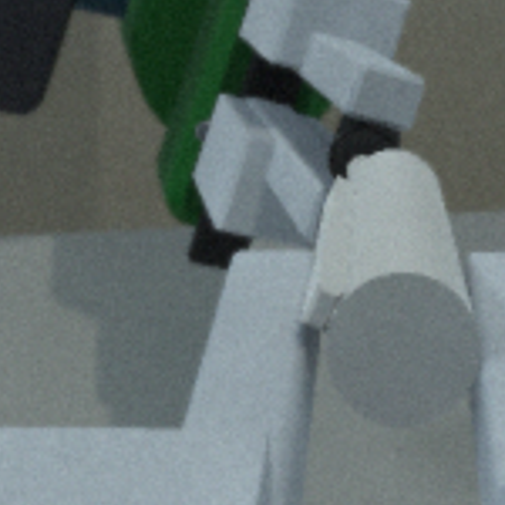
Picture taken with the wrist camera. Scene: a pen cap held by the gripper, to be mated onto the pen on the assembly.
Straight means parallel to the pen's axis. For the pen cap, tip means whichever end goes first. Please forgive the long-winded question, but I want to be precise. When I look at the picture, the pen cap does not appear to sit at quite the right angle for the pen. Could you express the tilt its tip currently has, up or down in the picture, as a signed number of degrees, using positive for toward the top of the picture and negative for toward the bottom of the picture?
+2°
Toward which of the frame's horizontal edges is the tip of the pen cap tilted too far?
Toward the top edge
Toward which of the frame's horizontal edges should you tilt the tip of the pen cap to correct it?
Toward the bottom edge
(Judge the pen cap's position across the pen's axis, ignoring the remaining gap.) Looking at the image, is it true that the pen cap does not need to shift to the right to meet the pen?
Yes
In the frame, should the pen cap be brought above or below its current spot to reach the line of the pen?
Above
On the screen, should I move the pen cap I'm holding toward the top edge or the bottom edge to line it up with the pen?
top
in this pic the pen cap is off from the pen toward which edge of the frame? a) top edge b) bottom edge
b
